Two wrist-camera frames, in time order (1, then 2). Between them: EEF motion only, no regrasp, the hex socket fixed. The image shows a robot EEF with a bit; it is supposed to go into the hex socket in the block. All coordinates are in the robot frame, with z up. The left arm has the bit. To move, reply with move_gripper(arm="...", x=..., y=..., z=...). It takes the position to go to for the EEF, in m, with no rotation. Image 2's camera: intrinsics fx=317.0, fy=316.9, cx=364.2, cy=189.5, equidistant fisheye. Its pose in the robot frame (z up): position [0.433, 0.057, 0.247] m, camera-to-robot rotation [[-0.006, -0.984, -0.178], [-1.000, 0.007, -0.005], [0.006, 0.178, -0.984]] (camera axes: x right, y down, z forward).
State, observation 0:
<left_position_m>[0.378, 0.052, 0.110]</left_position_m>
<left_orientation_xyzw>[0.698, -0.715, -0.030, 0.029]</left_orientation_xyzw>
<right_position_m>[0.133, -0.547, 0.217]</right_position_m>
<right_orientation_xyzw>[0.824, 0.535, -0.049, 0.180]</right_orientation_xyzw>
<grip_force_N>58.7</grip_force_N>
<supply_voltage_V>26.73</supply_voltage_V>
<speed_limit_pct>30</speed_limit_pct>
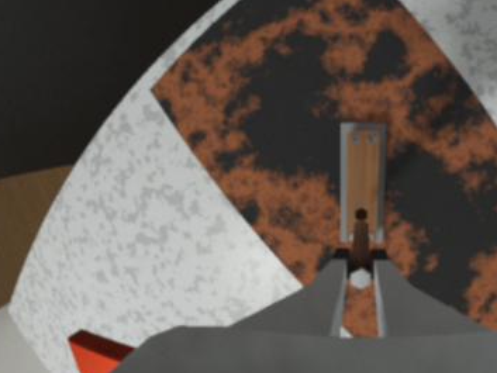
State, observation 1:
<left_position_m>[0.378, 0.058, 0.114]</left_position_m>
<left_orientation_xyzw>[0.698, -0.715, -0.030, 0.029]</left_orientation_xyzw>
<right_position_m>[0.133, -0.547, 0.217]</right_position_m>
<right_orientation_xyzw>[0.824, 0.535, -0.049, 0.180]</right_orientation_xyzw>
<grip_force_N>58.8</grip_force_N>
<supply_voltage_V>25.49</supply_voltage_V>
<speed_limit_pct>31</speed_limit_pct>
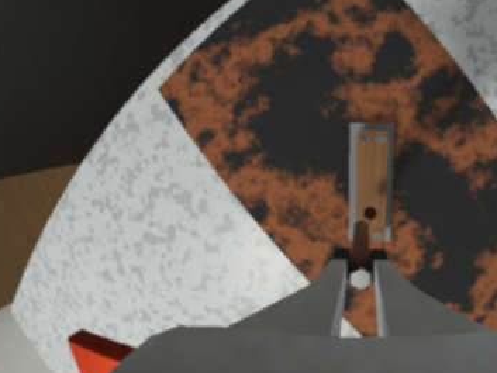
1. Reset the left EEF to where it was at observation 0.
move_gripper(arm="left", x=0.378, y=0.052, z=0.110)
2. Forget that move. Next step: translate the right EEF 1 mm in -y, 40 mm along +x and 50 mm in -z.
move_gripper(arm="right", x=0.173, y=-0.548, z=0.167)
